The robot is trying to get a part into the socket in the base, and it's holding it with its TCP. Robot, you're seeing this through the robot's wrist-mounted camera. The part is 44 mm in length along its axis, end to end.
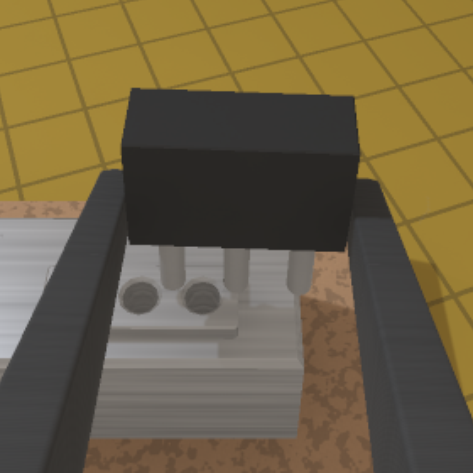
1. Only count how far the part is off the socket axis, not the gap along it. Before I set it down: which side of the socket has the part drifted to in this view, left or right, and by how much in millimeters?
Right, 18.4 millimeters
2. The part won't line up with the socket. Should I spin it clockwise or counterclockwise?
Spin it 2° counterclockwise.
